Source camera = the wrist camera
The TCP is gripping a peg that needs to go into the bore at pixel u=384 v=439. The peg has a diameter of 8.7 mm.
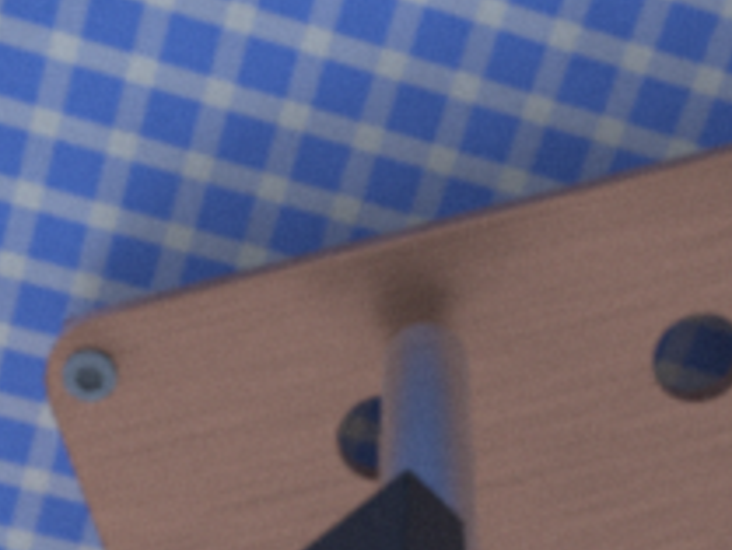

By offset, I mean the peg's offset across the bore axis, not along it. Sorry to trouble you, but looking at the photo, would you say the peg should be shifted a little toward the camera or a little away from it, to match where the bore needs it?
away
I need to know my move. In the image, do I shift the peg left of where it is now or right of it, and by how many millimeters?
Left of it, 5.7 mm
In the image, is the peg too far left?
No
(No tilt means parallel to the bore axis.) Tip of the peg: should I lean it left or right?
Left.
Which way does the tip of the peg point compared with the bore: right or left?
Right
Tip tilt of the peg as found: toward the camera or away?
As found, the tip is tilted 4° toward the camera.
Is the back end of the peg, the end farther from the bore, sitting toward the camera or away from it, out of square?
Away from it
